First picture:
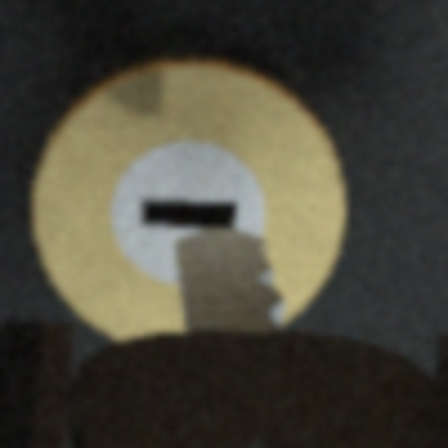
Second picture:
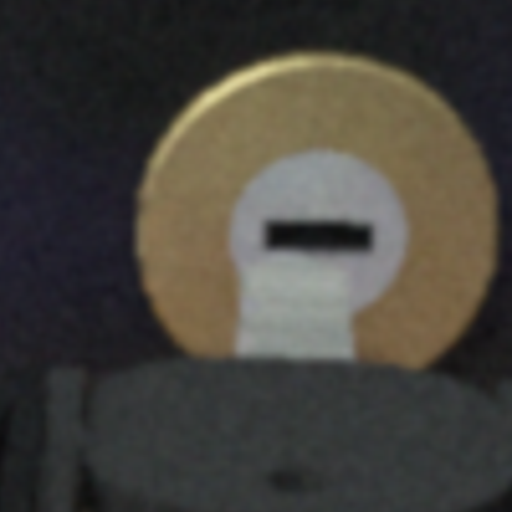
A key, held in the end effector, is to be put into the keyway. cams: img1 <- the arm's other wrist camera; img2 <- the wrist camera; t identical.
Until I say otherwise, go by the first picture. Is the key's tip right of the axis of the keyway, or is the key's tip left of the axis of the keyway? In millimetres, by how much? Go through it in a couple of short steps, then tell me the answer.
Tip at (220, 238), keyway at (188, 214)
Gap along the axis ≈ 7.6 mm
Pushed straight in, it lands at (217, 208)
Its miss has a component of 29.2 px right
Scale that way ≈ 10.73 px/mm
Offset = 29.2 / 10.73 = 2.7 mm
Answer: Right, 2.7 mm
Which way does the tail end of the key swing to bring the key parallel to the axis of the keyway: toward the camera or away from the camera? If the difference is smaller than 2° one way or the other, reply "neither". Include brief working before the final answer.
Tip at (220, 238)
30 mm back along its center line: (248, 378)
If it were straight, that would be at (233, 383)
The difference has a component of 3.8 px toward the camera
At about 11.82 px/mm, that's 3.8 / 11.82 = 0.3 mm
Its tail end leans asin(0.3 / 30) = 1° that way, so its tip points away from the camera
Answer: neither
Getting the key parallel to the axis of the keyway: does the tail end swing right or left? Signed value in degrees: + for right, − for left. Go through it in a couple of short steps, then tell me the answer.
Tip at (220, 238)
30 mm back along its center line: (248, 378)
If it were straight, that would be at (233, 383)
The difference has a component of 16.1 px right
At about 13.08 px/mm, that's 16.1 / 13.08 = 1.2 mm
Its tail end leans asin(1.2 / 30) = 2° that way, so its tip points left
Answer: -2
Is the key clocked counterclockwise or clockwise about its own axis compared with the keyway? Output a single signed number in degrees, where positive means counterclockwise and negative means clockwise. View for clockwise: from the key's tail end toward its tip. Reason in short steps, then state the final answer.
Across its tip, its midline runs from (206, 238) to (234, 239)
Matched to the keyway, that would run from (206, 238) to (234, 239)
So it's rolled about 0°
Answer: 0
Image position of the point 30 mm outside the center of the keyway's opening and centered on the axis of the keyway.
(195, 347)
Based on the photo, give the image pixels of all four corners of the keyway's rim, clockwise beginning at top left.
(141, 199), (237, 201), (235, 228), (140, 226)
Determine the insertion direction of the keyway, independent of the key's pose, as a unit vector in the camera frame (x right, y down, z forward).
[0.01, -0.36, 0.93]
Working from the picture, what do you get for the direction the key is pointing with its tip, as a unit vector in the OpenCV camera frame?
[-0.03, -0.35, 0.94]
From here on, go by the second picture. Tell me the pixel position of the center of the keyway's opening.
(318, 236)
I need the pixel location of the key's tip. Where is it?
(290, 270)
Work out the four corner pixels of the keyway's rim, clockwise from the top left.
(264, 218), (374, 221), (372, 254), (262, 251)
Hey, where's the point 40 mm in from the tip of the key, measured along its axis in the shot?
(297, 465)
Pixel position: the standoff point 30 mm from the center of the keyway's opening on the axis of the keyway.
(345, 357)
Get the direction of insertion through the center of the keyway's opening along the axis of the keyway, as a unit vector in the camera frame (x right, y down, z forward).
[0.00, -0.29, 0.96]
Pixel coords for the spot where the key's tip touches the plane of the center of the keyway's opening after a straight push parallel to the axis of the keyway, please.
(285, 242)
